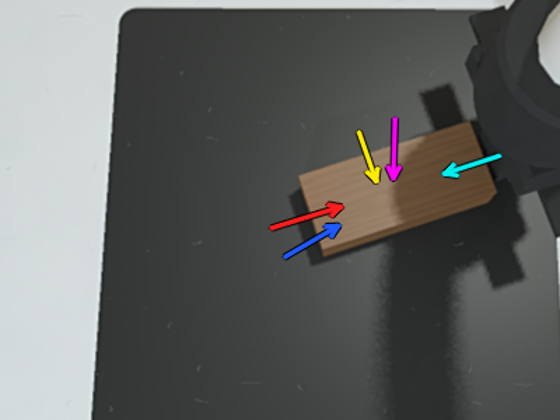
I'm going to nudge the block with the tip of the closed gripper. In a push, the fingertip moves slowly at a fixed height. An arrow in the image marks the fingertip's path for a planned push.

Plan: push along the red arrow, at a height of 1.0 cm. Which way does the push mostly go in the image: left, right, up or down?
right

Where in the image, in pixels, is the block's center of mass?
[395, 189]

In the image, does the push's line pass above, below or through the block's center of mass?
Through it

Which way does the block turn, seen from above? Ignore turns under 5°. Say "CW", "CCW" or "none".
none
